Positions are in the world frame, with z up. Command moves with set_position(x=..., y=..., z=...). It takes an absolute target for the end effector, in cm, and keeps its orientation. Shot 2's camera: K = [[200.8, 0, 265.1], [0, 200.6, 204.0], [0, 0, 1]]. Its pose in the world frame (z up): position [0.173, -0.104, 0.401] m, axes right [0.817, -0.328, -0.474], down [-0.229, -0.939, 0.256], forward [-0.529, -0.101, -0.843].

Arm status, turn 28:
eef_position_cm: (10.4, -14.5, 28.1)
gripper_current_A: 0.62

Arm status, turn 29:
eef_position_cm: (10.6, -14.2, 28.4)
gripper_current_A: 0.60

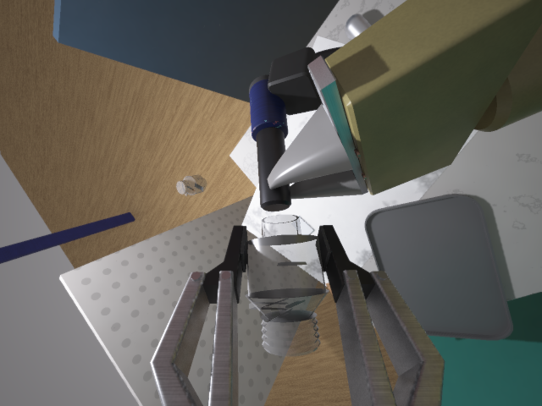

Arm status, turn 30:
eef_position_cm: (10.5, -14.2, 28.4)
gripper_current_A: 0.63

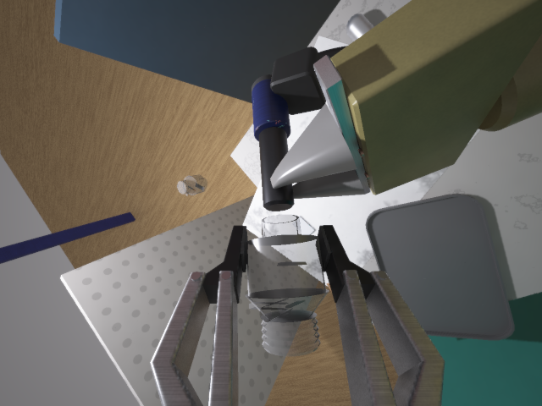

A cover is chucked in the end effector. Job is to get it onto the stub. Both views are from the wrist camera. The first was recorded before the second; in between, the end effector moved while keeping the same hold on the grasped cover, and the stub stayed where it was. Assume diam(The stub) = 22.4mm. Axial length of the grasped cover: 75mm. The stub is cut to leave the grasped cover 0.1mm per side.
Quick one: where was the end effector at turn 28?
(10.4, -14.5, 28.1)
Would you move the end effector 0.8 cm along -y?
set_position(x=10.5, y=-15.0, z=28.4)
